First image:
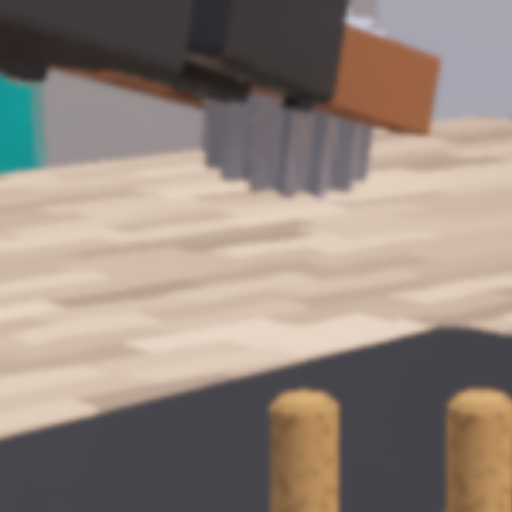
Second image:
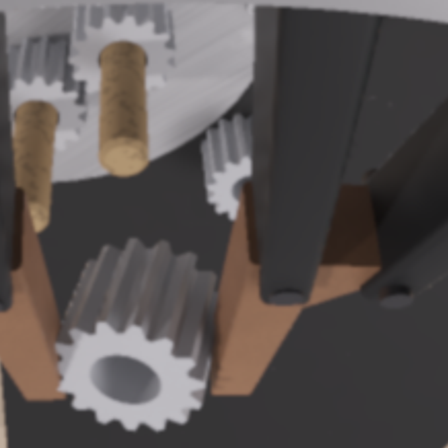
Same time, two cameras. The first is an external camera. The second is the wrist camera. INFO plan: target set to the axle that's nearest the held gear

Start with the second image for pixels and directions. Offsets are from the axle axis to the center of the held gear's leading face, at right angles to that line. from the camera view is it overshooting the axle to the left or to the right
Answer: to the right

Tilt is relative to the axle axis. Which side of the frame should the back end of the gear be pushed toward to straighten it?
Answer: Right

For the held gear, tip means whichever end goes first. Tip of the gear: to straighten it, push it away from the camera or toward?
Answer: Toward

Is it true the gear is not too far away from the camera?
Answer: No
